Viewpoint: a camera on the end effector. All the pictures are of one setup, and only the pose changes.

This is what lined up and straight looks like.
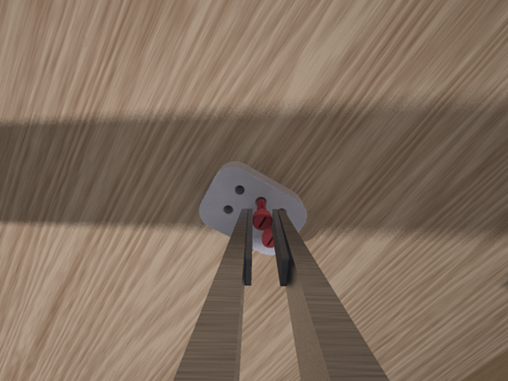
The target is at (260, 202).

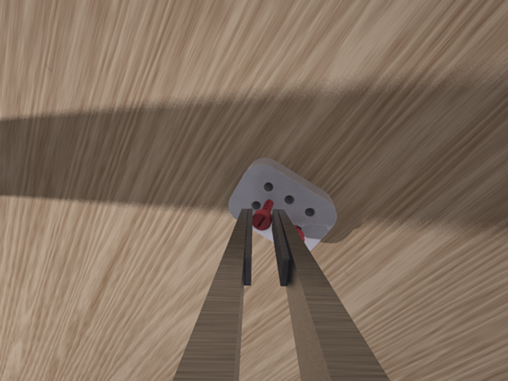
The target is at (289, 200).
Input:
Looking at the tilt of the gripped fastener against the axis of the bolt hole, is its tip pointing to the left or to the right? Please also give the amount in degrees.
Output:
right, 3.3 deg
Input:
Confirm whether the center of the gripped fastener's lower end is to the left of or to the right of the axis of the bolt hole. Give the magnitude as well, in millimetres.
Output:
left, 10.9 mm
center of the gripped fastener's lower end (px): (269, 203)
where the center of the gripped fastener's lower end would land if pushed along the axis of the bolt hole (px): (269, 201)

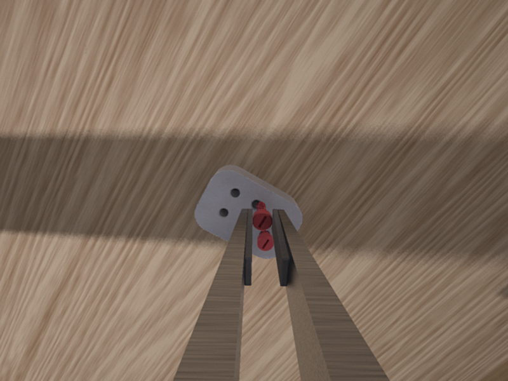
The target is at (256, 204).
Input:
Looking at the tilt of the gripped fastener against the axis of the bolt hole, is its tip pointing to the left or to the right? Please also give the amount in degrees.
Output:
right, 0.3 deg
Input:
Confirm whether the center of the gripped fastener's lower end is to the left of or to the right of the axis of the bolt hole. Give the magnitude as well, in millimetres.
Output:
right, 2.8 mm
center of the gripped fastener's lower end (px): (261, 205)
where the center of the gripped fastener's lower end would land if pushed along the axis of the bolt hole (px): (261, 205)

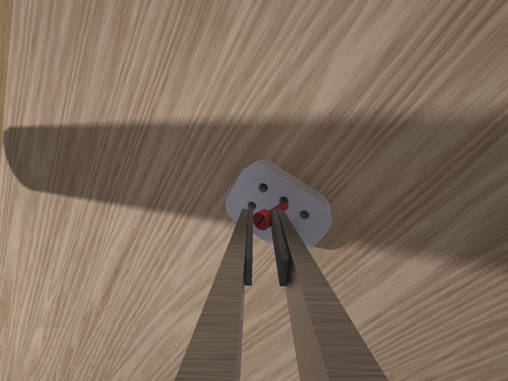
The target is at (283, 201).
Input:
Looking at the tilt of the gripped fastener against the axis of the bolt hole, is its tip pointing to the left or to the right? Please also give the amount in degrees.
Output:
right, 18.4 deg
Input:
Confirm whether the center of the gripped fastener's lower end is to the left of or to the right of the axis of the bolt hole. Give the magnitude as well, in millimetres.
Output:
right, 1.8 mm
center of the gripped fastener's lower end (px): (284, 205)
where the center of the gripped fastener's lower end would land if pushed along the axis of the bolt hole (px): (285, 203)

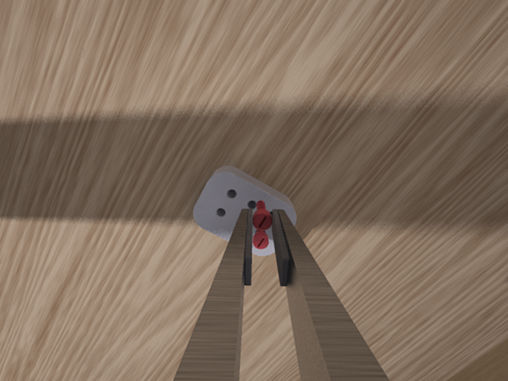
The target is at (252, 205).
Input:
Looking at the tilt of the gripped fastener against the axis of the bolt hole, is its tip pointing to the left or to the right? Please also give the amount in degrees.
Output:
left, 0.4 deg
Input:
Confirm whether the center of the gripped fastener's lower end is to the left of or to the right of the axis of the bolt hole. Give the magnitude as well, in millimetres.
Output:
right, 5.1 mm
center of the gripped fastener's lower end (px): (260, 204)
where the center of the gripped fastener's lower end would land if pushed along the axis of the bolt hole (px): (260, 201)

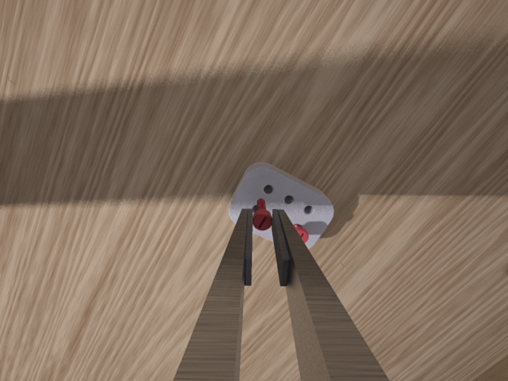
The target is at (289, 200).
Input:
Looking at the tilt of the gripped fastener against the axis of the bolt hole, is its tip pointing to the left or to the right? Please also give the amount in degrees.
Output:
0.0 deg
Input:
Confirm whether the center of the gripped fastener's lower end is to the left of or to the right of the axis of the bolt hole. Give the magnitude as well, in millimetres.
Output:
left, 16.4 mm
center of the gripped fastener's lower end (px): (260, 202)
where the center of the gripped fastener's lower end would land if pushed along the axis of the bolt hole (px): (260, 199)

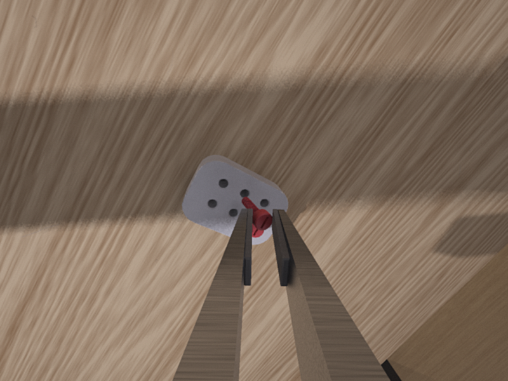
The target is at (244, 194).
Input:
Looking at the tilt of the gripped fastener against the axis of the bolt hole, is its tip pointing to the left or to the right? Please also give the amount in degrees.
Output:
left, 11.9 deg
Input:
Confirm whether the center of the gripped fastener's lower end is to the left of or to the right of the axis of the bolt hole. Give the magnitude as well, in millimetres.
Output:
left, 1.0 mm
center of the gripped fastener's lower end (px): (245, 200)
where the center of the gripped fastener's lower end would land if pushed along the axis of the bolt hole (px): (243, 196)

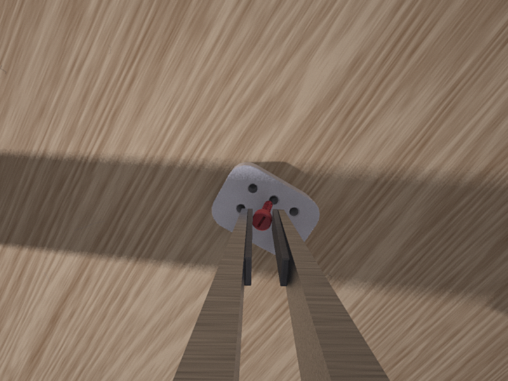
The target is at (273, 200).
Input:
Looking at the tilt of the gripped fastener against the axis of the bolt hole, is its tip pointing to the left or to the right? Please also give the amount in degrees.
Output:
right, 11.6 deg
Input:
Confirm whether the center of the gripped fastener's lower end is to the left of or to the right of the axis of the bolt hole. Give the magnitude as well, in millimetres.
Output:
left, 3.5 mm
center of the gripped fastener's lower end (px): (268, 204)
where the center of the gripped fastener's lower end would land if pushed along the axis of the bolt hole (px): (268, 203)
